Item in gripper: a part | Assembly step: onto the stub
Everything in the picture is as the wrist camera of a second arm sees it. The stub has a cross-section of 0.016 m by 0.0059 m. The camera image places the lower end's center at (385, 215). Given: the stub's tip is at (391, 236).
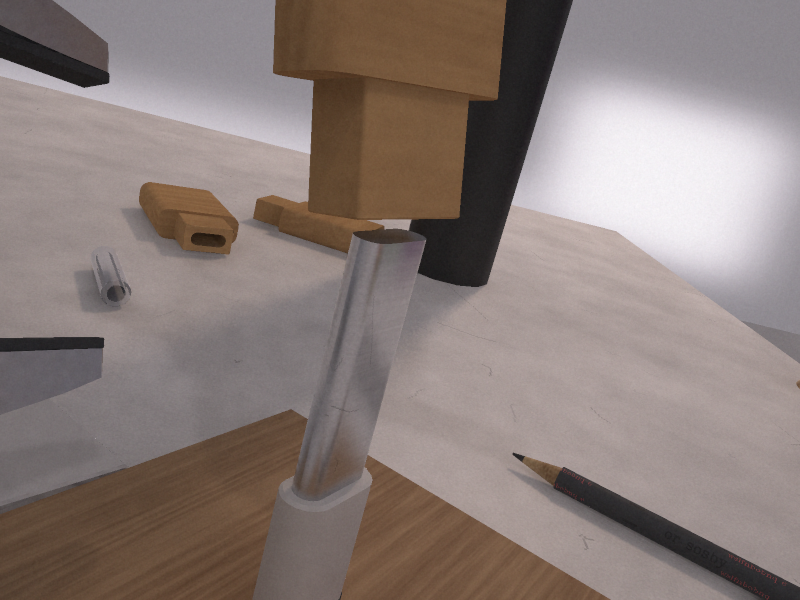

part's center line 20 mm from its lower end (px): (394, 83)
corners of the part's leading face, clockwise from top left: (305, 211), (407, 211), (461, 218), (358, 220)
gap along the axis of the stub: 2 mm
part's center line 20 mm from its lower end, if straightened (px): (418, 86)
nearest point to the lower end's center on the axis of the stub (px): (394, 221)

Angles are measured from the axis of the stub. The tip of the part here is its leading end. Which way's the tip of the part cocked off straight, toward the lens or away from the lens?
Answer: Toward

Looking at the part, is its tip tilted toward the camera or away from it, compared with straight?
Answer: toward

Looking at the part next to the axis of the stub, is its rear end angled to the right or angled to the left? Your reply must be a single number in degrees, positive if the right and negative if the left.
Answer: -11

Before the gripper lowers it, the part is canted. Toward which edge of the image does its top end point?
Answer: Left

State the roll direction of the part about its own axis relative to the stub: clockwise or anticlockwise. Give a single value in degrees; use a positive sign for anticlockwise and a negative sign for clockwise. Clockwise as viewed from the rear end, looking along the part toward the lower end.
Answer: -12

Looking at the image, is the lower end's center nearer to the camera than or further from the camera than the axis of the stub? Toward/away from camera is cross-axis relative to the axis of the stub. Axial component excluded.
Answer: further

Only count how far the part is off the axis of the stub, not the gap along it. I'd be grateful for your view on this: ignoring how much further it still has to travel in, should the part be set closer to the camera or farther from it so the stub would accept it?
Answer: closer
